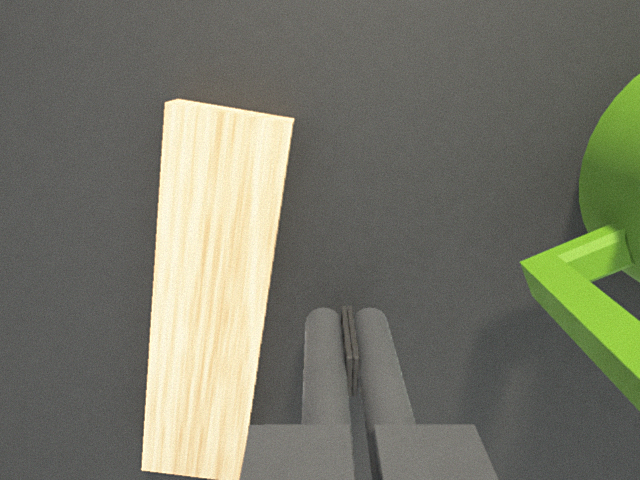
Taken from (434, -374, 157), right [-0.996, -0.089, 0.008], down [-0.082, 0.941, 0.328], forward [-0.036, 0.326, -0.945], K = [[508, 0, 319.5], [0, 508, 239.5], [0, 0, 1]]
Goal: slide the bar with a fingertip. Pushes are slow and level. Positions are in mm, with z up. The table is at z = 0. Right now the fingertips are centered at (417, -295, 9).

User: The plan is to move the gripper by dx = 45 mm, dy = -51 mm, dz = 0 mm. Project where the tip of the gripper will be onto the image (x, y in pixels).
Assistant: (209, 154)

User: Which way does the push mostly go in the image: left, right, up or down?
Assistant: up

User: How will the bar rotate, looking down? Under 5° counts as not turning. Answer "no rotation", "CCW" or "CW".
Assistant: CCW
